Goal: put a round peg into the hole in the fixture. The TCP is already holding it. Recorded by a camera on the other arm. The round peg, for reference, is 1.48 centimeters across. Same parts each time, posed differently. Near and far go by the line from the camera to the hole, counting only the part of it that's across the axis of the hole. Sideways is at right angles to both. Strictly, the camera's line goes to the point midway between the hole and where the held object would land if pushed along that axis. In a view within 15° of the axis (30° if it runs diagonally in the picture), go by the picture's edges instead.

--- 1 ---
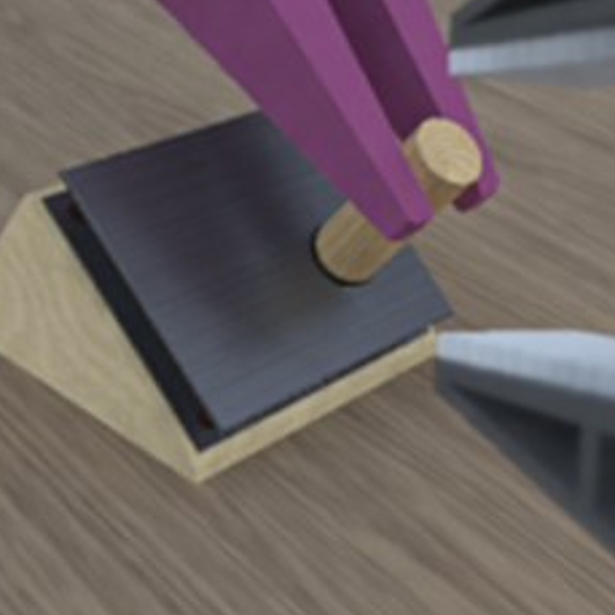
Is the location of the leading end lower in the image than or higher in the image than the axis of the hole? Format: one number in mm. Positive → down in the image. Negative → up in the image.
0.0
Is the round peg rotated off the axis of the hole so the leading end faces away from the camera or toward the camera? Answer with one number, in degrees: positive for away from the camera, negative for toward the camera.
0.0
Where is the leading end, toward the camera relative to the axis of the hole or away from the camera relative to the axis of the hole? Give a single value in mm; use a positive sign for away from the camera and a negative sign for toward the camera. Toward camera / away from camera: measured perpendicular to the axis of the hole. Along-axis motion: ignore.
0.0
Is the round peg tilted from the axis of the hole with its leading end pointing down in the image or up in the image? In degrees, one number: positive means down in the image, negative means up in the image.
0.0
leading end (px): (347,251)
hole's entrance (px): (343,255)
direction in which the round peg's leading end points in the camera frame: [-0.54, 0.43, 0.72]

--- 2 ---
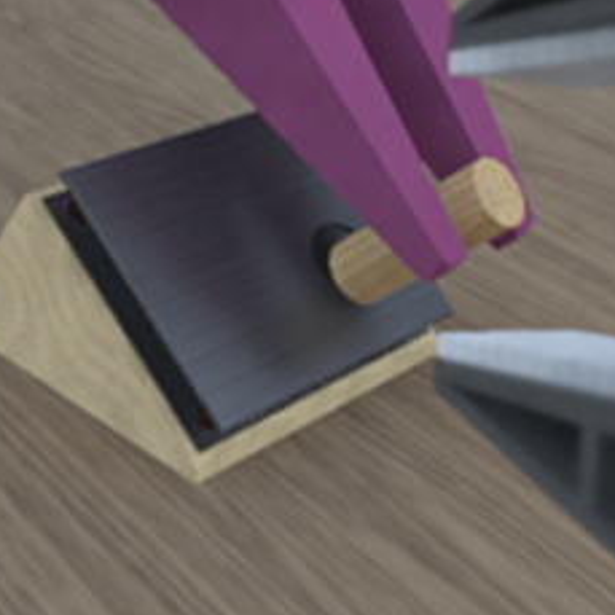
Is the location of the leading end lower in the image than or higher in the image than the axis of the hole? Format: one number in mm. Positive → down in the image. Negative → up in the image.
4.7
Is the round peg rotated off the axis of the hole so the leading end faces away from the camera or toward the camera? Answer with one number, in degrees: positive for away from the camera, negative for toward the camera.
-7.7
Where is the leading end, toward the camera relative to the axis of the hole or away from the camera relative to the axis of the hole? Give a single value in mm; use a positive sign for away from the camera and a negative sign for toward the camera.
-3.8
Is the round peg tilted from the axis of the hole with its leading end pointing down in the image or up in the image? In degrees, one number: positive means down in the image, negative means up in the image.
-10.7
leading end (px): (356,272)
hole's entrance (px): (343,255)
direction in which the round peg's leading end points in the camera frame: [-0.72, 0.36, 0.60]

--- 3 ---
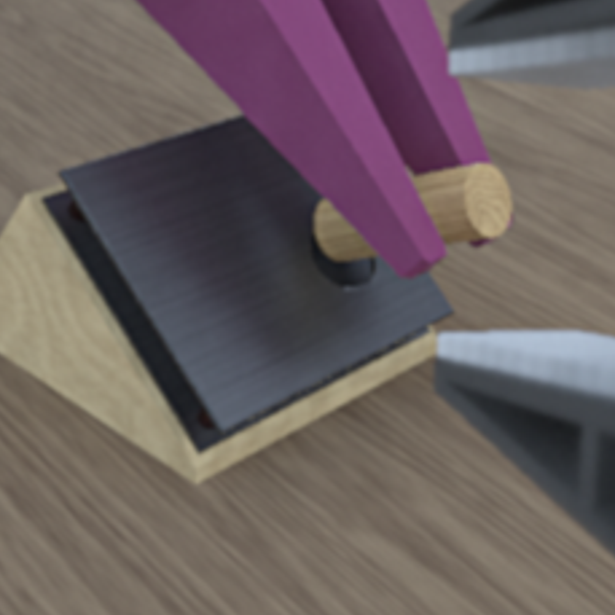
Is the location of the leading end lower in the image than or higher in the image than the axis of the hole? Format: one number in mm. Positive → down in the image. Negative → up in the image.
-4.8
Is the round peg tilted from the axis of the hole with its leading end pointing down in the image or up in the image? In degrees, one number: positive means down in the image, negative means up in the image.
-24.1
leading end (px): (339,227)
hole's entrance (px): (343,255)
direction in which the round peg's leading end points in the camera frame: [-0.76, 0.08, 0.64]

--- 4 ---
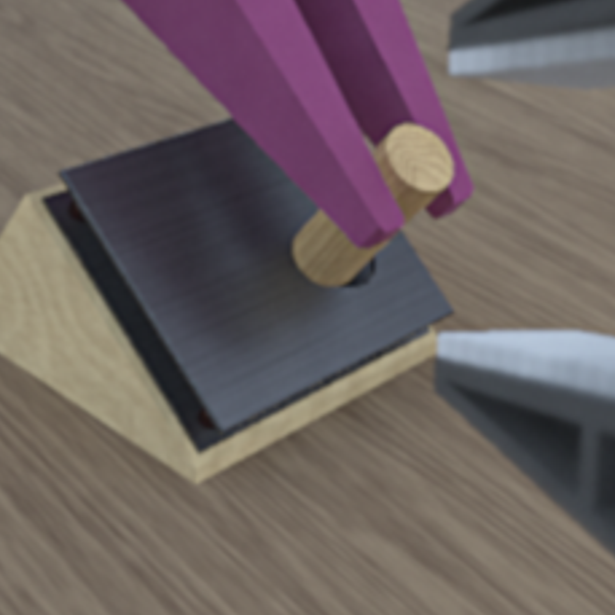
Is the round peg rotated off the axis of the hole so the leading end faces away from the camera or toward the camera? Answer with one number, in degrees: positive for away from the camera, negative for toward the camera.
2.0
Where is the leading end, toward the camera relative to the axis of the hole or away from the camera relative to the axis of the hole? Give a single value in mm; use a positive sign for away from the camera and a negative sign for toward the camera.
-4.4
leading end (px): (324,255)
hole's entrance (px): (343,255)
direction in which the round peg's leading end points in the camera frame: [-0.52, 0.42, 0.75]

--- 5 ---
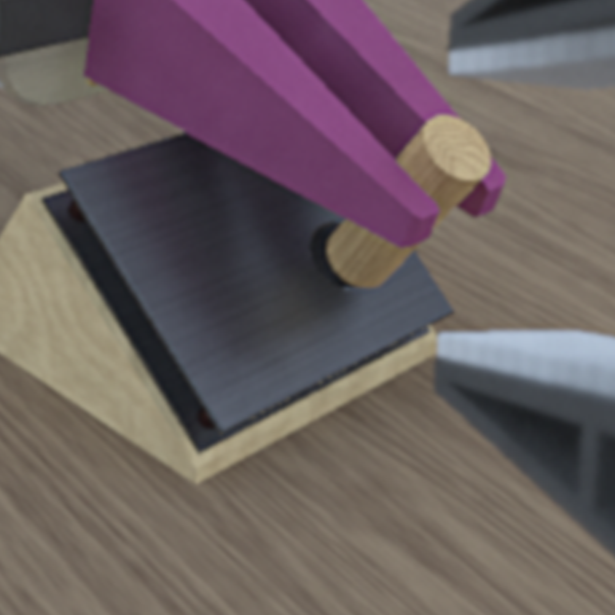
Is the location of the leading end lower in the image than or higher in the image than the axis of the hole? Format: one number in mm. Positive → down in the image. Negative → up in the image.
2.8
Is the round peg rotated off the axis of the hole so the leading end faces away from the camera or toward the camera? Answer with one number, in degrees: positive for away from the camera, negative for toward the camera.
0.0
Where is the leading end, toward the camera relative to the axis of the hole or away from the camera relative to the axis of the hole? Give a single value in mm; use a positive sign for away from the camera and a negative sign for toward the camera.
-4.0
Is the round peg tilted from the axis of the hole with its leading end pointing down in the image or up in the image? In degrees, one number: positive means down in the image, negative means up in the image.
3.1
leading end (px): (359,257)
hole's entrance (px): (343,255)
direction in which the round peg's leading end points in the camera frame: [-0.50, 0.47, 0.72]

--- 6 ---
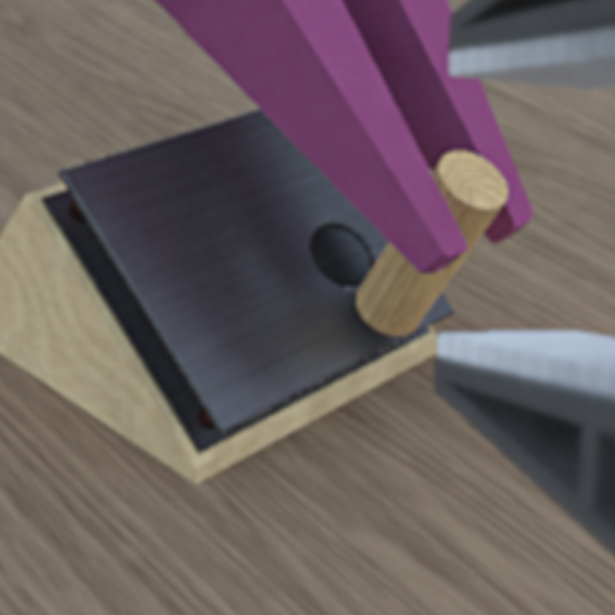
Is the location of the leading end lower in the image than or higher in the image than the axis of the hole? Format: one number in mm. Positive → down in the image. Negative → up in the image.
15.0
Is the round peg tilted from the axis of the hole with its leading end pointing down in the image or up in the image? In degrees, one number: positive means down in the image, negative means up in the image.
10.7
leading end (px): (388,307)
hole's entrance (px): (343,255)
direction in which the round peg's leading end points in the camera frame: [-0.43, 0.59, 0.68]

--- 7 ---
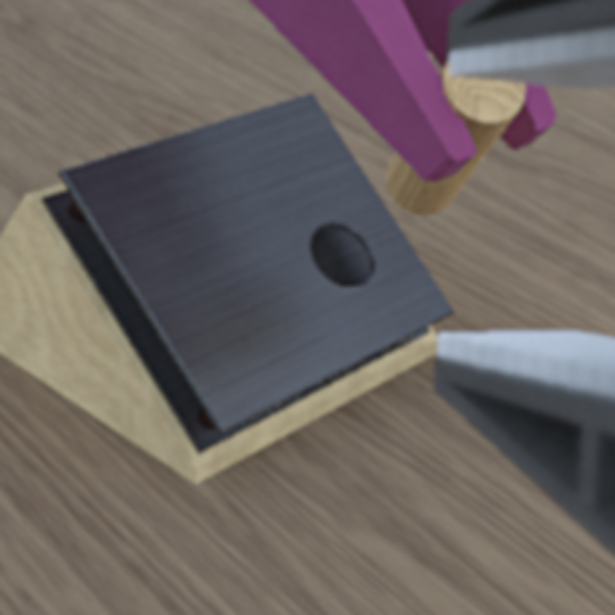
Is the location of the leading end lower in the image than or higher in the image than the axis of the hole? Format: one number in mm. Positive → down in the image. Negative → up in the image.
0.4
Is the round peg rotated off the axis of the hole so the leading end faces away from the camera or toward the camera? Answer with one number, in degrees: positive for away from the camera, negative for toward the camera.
18.2
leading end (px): (421,181)
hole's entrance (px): (343,255)
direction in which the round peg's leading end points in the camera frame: [-0.29, 0.31, 0.90]

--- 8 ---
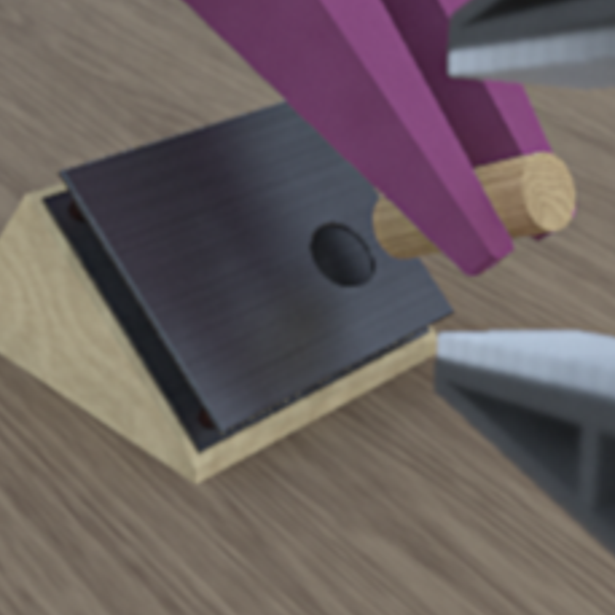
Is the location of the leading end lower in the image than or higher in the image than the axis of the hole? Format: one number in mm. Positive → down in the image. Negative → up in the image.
3.7
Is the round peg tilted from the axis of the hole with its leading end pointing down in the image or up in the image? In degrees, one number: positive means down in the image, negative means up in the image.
-20.5
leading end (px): (400,224)
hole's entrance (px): (343,255)
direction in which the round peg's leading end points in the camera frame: [-0.70, 0.09, 0.71]
